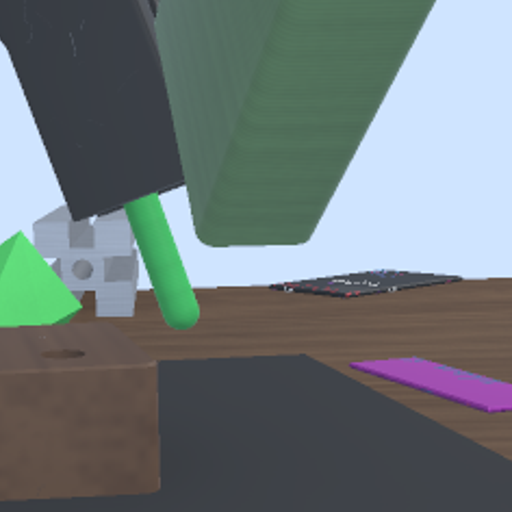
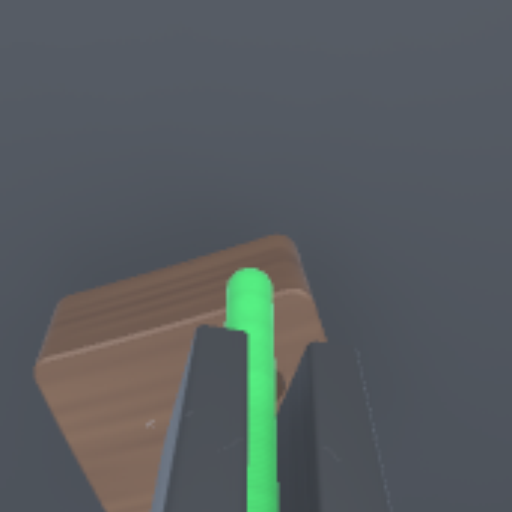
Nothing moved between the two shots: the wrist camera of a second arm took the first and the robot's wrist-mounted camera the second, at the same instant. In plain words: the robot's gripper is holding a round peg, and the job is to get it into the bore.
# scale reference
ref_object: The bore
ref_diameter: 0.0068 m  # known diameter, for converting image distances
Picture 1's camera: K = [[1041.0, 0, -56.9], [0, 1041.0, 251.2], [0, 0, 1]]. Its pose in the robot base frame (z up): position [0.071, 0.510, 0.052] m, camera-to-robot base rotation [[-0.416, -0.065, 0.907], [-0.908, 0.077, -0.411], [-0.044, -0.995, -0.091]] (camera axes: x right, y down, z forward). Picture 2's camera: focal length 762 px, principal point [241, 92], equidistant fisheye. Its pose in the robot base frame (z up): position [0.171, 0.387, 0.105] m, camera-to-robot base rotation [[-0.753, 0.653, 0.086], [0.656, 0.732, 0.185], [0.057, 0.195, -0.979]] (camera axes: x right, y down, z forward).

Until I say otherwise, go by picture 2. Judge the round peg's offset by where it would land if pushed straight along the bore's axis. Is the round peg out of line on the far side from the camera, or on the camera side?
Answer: On the camera side, 17.8 mm.
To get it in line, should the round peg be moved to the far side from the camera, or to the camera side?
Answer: To the far side from the camera, 17.8 mm.
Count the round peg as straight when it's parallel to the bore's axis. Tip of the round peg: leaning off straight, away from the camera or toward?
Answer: Toward
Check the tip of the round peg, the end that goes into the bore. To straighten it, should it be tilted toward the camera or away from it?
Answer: Away from it
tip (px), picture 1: [187, 328]
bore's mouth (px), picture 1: [62, 354]
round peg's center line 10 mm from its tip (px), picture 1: [163, 262]
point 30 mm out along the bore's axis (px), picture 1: [55, 148]
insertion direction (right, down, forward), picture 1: [0.04, 0.99, 0.09]
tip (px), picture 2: [249, 275]
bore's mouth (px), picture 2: [259, 386]
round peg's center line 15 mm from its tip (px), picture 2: [249, 377]
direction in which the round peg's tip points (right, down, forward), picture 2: [0.01, -0.50, 0.87]
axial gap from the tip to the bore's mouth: 3.6 mm
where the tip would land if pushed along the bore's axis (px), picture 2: [247, 262]
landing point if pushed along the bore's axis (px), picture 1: [187, 353]
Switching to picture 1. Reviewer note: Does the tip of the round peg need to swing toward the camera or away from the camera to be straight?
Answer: The tip needs to swing 6° away from the camera.
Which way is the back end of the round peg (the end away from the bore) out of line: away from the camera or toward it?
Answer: Away from the camera
